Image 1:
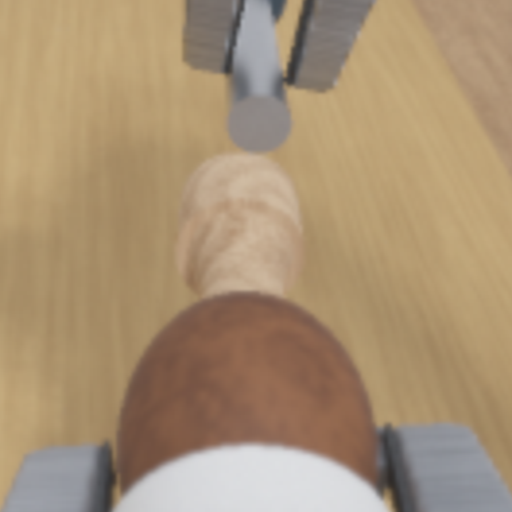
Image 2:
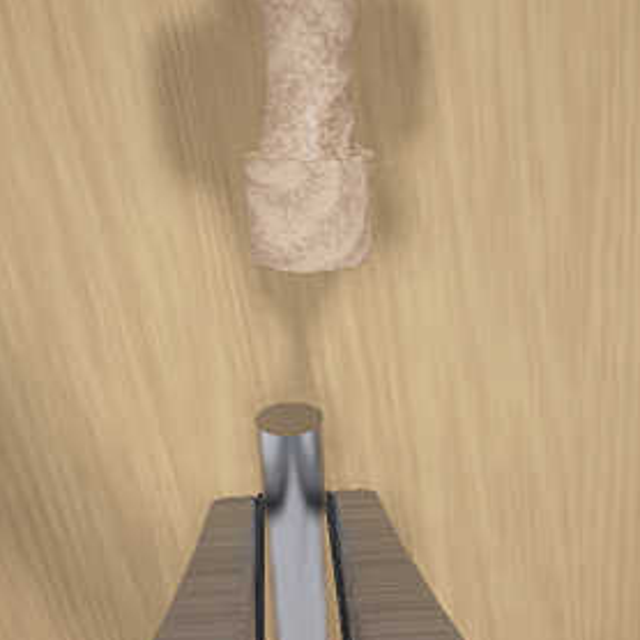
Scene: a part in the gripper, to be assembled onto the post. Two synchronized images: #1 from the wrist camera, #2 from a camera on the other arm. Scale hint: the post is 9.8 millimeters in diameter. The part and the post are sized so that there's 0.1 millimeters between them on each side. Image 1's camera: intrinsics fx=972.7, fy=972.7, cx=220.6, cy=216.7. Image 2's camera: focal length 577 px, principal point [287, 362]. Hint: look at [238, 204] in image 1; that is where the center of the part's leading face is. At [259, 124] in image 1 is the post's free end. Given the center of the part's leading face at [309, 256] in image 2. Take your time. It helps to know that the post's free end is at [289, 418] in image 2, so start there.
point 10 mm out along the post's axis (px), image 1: [263, 156]
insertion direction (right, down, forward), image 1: [-0.02, -0.53, 0.85]
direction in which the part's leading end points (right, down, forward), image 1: [0.00, -0.49, 0.87]
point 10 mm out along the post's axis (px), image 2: [285, 353]
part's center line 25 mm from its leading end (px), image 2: [308, 31]
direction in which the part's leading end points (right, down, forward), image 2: [0.02, 0.90, 0.44]
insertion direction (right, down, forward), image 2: [0.05, 0.91, 0.40]
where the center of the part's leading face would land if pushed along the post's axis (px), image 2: [316, 414]
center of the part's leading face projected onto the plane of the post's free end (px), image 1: [233, 123]
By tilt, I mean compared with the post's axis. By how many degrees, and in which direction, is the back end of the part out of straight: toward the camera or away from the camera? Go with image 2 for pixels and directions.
2°, toward the camera
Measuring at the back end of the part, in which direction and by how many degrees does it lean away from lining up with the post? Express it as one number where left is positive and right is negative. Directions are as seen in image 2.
-2°
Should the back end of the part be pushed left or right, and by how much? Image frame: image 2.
Left, 2°
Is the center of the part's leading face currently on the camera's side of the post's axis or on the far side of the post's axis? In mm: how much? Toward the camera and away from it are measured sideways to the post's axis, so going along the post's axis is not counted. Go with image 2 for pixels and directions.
far side, 0.8 mm
